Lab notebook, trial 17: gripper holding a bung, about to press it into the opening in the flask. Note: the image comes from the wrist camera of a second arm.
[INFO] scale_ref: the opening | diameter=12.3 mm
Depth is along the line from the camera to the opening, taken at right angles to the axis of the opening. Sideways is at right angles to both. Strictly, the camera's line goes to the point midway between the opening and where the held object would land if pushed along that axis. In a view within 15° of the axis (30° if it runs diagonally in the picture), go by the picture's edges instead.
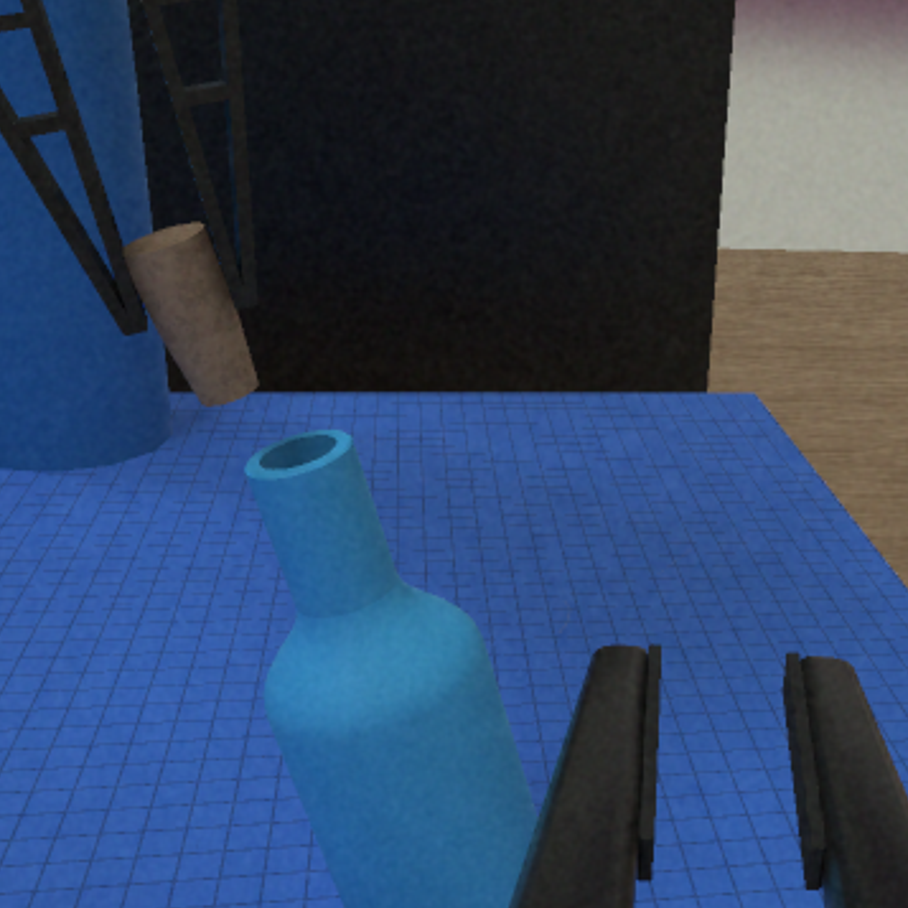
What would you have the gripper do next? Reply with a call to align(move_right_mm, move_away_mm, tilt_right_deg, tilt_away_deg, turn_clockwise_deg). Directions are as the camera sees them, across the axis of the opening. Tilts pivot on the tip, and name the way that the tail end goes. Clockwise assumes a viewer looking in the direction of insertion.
align(6.6, 1.1, 3, 1, 0)

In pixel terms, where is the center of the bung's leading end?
[229, 392]

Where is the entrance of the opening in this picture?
[298, 452]

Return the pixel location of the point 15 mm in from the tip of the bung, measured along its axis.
[189, 301]

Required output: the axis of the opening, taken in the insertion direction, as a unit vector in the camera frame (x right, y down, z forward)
[0.18, 0.88, 0.45]

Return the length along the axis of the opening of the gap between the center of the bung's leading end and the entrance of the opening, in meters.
0.0127

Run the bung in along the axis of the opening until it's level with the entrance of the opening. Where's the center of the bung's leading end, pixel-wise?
[257, 467]
